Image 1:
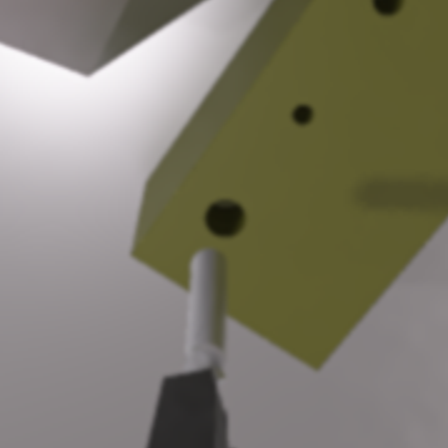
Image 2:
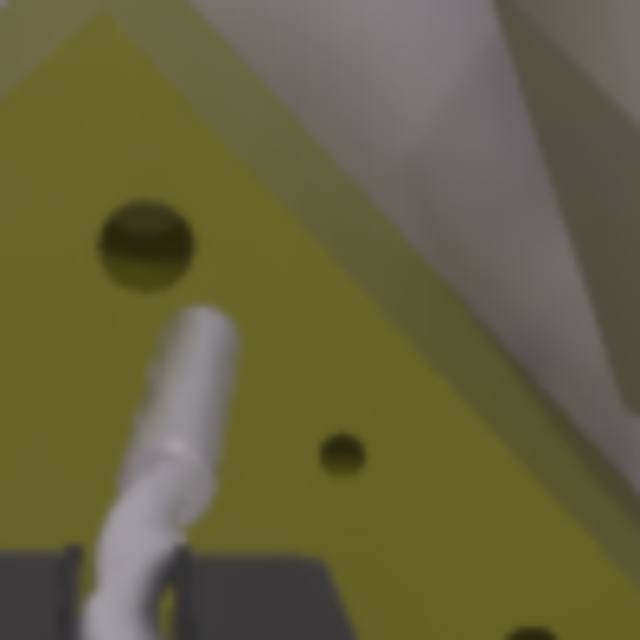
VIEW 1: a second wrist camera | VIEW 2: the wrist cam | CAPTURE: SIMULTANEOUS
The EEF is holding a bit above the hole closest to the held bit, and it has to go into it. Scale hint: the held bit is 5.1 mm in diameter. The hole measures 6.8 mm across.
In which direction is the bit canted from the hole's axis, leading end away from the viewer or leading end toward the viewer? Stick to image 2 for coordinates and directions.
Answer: away

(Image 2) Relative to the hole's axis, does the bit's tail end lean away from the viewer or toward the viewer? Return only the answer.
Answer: toward

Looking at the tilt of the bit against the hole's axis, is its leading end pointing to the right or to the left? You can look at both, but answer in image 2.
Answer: right

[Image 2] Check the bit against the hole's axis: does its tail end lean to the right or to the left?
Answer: left

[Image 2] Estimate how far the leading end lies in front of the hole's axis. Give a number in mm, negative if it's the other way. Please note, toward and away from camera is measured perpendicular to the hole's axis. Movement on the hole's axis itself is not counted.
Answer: +1.1
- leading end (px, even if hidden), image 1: [210, 262]
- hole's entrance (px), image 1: [225, 218]
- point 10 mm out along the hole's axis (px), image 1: [224, 243]
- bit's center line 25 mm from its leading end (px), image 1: [205, 362]
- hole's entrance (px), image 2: [146, 246]
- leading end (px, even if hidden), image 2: [199, 344]
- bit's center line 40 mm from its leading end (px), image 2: [140, 591]
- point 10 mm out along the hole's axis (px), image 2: [146, 291]
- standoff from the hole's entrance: 24.0 mm
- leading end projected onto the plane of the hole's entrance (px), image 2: [193, 230]
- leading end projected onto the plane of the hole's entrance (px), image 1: [213, 201]

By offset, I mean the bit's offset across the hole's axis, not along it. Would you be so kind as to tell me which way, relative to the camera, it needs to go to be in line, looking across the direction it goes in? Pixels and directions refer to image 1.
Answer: Away from the camera
